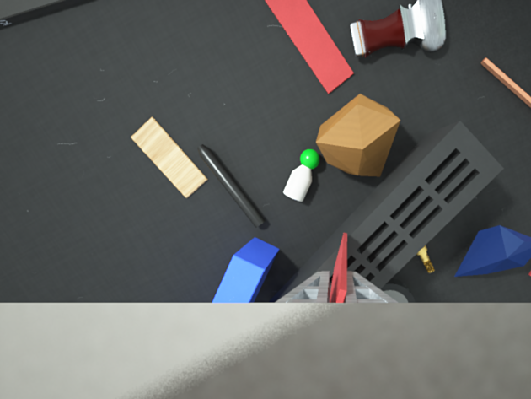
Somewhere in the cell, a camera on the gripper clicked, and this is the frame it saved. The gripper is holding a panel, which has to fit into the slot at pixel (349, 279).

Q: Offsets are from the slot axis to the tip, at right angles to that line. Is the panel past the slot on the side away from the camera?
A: No
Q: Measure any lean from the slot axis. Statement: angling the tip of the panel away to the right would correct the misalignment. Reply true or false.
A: false
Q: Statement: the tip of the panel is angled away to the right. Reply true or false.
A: true
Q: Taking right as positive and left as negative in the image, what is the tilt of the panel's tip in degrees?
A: 2°
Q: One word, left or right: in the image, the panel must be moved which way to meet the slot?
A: right
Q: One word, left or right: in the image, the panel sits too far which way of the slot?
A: left
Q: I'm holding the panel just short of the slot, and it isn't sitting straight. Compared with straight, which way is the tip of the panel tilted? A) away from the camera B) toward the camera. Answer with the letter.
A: A
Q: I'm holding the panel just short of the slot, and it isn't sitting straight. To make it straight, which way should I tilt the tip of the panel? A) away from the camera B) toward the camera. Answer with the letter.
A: B
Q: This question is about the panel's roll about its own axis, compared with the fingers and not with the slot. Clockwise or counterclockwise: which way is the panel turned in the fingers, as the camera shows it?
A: clockwise
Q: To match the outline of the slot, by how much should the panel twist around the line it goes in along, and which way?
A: Clockwise, 28°.
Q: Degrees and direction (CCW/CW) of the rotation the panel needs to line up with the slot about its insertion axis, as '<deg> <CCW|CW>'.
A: 28 CW
